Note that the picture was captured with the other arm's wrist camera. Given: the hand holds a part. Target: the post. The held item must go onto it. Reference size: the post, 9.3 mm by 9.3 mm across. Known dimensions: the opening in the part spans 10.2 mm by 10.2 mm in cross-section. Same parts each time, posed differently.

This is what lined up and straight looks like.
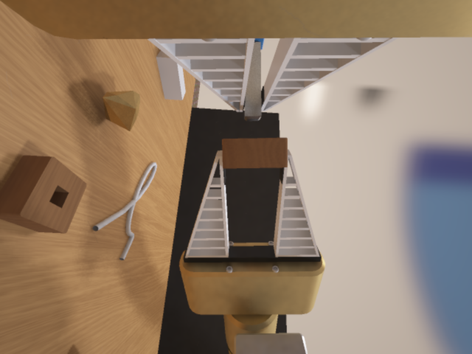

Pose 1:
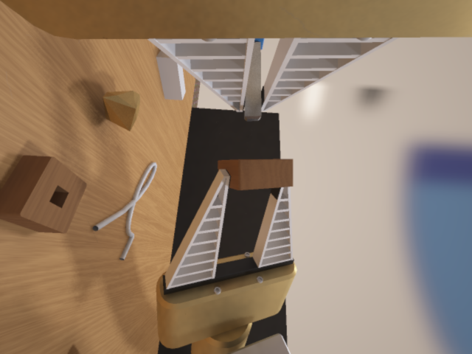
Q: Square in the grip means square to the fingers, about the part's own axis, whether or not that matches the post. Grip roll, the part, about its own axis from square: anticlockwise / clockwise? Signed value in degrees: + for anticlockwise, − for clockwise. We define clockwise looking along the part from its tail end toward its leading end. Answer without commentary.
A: 0
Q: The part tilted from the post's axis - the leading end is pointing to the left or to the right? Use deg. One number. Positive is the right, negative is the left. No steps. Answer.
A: 0
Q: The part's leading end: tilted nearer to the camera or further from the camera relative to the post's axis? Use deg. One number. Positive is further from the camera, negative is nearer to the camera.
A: 0
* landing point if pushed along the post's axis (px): (252, 120)

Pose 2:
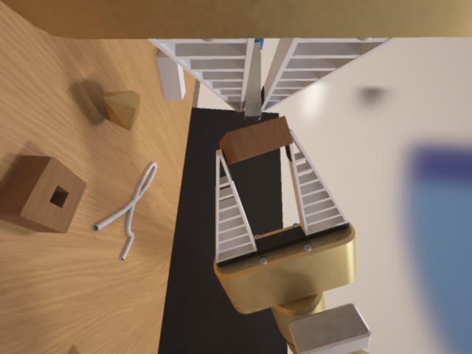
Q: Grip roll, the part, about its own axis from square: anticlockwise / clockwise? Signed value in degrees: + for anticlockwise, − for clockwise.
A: -14
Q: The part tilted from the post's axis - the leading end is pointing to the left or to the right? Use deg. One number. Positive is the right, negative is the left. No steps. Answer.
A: -17
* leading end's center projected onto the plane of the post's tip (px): (248, 120)

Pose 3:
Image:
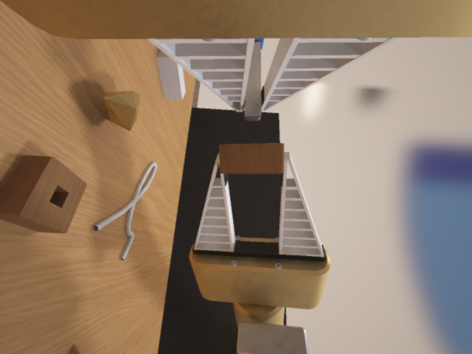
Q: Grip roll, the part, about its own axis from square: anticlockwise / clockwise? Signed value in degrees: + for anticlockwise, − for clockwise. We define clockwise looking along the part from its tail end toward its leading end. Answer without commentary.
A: 0
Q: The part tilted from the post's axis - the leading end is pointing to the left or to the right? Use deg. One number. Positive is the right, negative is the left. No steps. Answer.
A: 0
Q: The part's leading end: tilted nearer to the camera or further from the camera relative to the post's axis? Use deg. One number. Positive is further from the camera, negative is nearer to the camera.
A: -5
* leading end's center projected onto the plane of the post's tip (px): (252, 120)

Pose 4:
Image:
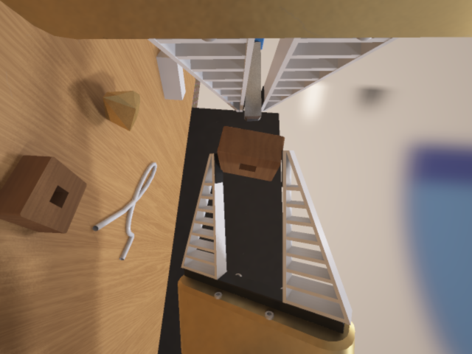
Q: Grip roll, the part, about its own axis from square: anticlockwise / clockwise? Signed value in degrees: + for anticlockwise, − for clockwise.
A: -29
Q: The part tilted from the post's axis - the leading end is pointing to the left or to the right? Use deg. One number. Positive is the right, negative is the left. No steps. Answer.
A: 11
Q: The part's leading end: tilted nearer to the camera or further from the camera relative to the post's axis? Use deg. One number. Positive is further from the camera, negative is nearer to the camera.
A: 22
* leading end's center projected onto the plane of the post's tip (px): (251, 121)

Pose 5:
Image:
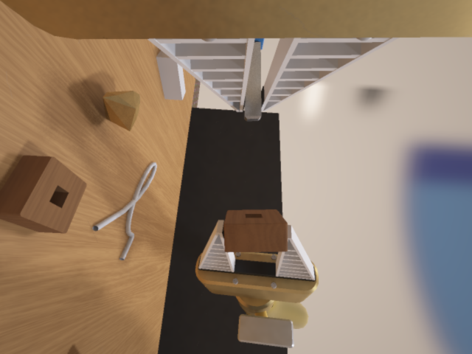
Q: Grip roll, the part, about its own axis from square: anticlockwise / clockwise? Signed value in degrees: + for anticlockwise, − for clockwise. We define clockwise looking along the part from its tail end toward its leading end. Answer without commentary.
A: -7
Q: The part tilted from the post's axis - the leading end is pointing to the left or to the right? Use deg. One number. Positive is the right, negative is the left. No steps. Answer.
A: 0
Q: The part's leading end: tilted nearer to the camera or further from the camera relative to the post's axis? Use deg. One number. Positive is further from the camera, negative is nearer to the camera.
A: 1
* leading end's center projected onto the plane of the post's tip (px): (252, 120)
